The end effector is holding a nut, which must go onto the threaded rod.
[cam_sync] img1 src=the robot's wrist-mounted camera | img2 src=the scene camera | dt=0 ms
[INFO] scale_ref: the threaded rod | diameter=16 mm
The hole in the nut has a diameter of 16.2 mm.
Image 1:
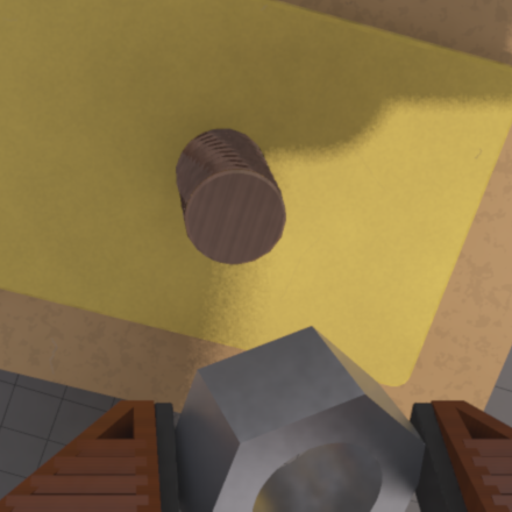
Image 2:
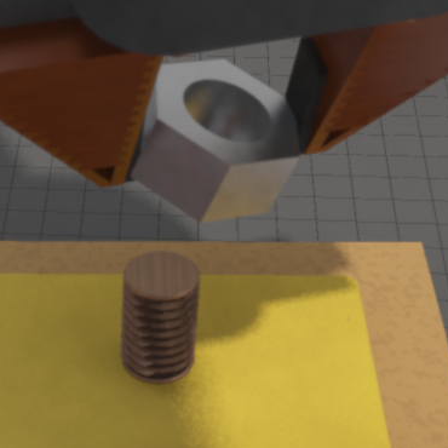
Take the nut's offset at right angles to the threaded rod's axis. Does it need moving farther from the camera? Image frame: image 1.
No.
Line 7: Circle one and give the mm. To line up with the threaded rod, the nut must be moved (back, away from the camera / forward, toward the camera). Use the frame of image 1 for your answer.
Forward, toward the camera, 14.0 mm
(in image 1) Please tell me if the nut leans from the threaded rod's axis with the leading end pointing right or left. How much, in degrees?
13° left
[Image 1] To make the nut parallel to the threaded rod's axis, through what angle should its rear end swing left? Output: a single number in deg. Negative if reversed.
13
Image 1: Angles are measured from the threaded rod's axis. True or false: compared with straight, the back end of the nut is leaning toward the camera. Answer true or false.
false
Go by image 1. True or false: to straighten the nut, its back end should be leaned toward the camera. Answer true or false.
true
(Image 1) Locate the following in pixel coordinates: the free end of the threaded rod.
[235, 218]
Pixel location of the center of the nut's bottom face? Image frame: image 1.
[269, 423]
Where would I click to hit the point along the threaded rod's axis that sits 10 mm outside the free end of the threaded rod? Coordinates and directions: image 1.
[243, 242]
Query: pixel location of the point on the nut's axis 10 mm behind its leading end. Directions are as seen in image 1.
[304, 477]
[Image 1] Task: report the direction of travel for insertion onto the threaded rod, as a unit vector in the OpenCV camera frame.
[0.00, -0.31, 0.95]
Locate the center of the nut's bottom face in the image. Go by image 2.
[197, 168]
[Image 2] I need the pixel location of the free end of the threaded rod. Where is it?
[161, 272]
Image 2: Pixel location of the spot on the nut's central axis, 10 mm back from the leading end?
[219, 126]
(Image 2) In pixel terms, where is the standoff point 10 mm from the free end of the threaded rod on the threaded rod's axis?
[163, 233]
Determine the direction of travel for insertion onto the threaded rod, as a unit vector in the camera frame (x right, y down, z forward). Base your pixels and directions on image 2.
[0.06, 0.73, 0.68]
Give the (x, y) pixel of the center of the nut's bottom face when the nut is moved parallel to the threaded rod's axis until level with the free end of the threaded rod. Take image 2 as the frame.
[187, 316]
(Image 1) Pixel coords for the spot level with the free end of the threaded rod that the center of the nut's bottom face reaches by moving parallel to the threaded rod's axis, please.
[238, 305]
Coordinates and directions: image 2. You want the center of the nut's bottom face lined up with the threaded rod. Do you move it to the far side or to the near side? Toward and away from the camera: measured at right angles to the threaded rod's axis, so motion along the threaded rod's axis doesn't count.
far side
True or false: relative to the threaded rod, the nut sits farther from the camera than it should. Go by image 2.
False
